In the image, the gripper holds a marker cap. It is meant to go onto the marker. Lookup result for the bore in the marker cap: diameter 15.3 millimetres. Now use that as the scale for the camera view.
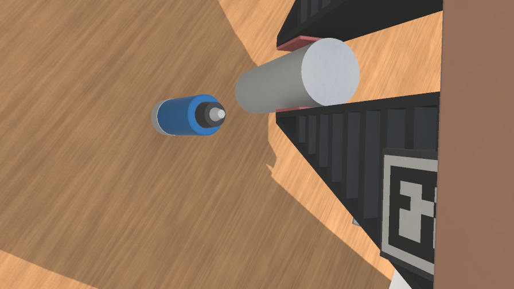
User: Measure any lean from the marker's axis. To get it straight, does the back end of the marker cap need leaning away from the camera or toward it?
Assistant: Away from the camera
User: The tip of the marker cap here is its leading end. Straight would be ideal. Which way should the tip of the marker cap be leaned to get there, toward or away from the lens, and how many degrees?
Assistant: Toward the lens, 18°
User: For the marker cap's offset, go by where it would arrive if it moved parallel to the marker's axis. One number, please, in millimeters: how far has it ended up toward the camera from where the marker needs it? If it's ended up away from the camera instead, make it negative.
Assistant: +3.5 mm
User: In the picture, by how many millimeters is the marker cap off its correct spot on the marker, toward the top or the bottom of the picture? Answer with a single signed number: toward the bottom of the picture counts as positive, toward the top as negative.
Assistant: -8.3 mm
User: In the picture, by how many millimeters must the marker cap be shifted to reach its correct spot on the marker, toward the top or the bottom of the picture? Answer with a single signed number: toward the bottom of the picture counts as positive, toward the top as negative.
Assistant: +8.3 mm
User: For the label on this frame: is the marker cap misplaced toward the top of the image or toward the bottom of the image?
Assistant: Top
